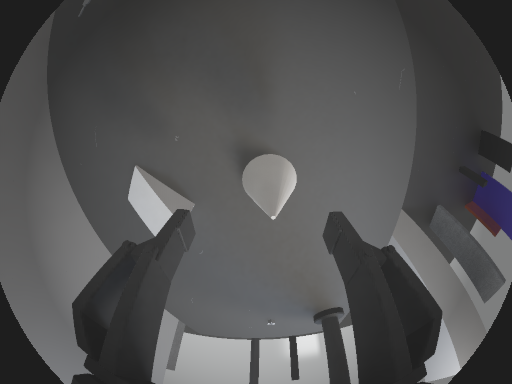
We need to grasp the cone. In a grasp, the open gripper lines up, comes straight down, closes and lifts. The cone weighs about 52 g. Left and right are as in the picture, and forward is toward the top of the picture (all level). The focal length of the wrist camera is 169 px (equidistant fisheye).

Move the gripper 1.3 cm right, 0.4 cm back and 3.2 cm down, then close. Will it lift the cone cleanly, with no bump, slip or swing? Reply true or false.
true

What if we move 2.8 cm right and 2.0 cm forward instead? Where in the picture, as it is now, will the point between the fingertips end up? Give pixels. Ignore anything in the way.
[310, 195]

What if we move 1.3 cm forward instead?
[259, 206]

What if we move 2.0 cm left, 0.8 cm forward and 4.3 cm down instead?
[234, 181]

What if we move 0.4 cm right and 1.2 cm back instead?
[265, 239]
